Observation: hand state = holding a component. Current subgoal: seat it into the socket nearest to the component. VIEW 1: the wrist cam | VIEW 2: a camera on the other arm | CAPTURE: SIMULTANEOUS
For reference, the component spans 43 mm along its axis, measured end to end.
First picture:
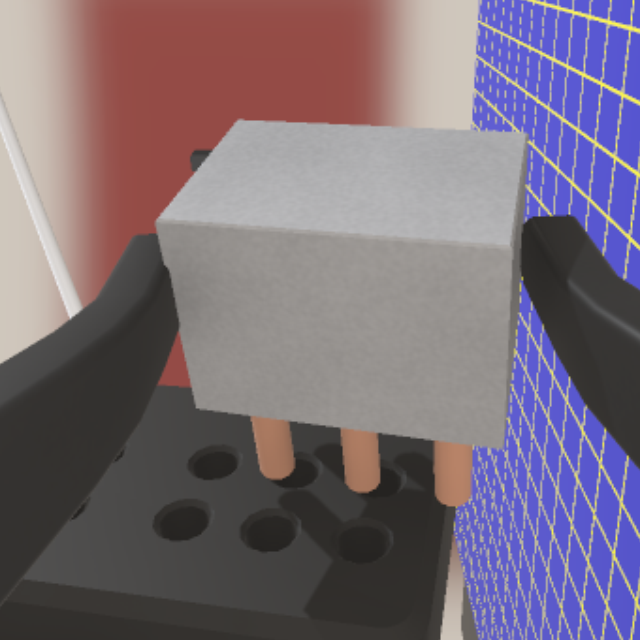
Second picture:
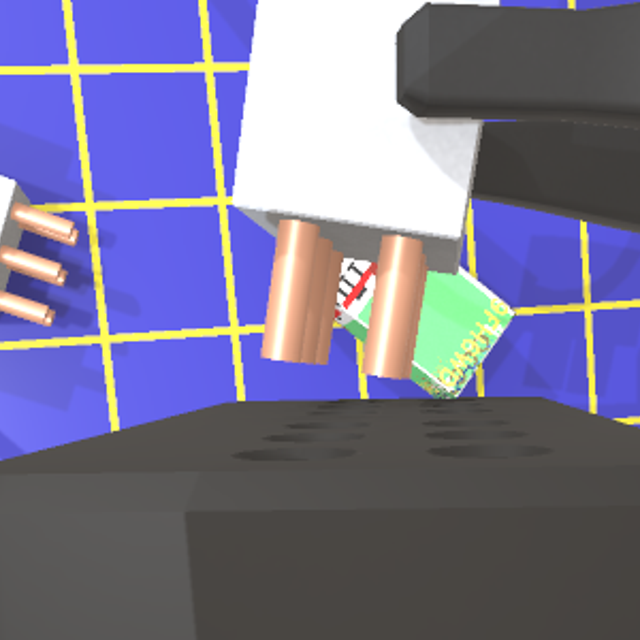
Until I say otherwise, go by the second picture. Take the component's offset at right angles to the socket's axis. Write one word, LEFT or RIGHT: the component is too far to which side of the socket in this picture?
LEFT

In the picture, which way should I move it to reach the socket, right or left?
right

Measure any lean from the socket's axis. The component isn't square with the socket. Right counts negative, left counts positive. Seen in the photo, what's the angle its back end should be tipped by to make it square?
10°

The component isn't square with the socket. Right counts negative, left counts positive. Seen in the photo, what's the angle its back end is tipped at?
-10°

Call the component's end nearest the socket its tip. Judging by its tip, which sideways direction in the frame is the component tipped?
Left

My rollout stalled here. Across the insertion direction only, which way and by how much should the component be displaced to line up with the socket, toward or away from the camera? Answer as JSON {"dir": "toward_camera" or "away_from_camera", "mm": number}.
{"dir": "toward_camera", "mm": 11.4}

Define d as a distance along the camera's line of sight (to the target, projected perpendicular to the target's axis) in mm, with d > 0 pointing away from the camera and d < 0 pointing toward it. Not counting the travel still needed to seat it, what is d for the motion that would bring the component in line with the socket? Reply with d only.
-11.4

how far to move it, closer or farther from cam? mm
closer, 11.4 mm
